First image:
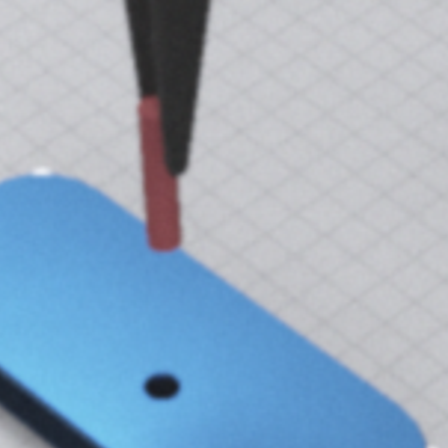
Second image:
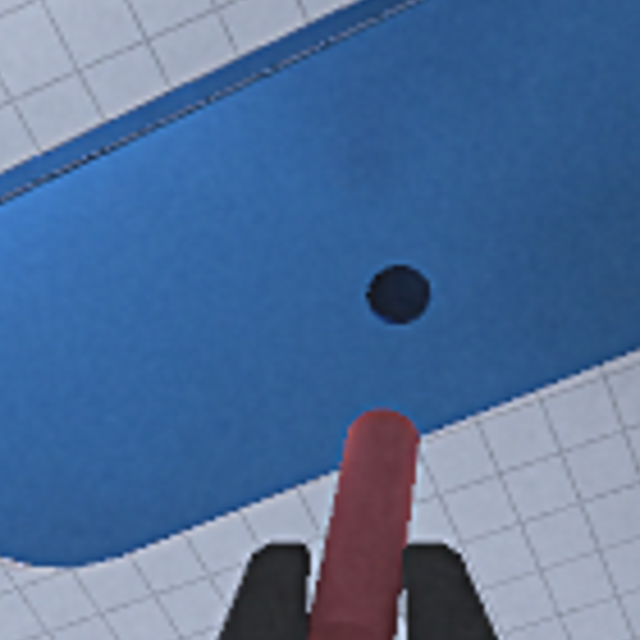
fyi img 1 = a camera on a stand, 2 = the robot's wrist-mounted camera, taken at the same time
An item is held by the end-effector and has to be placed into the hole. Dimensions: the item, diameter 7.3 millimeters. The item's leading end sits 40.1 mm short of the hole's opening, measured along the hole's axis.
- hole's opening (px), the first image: [162, 386]
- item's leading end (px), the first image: [164, 241]
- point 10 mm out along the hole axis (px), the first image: [161, 355]
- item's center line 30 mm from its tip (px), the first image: [156, 123]
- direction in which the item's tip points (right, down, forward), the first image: [0.06, 0.76, 0.65]
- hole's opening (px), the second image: [398, 295]
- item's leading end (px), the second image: [383, 441]
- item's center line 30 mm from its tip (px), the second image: [352, 626]
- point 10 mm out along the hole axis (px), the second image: [402, 331]
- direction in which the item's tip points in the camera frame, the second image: [0.11, -0.54, 0.84]
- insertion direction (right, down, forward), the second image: [0.00, -0.55, 0.84]
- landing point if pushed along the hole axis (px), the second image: [374, 276]
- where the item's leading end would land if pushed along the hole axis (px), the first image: [168, 373]
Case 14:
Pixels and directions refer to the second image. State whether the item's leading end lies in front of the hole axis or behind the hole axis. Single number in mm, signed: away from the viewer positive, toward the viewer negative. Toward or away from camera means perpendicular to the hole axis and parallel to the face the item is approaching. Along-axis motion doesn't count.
-3
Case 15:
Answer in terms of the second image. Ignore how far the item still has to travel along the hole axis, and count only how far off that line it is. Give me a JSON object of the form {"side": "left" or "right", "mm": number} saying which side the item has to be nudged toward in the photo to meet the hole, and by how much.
{"side": "right", "mm": 3}
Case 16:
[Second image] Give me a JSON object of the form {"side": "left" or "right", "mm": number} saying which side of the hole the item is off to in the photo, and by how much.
{"side": "left", "mm": 3}
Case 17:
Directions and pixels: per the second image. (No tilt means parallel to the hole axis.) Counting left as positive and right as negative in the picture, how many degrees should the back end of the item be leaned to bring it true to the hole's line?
-6°
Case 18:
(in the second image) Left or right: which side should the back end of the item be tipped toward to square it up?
Right
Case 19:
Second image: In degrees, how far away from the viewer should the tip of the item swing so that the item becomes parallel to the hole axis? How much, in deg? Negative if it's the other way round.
-1
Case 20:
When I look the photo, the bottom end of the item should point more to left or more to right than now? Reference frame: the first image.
left
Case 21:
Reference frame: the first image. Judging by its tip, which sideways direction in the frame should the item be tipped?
Left
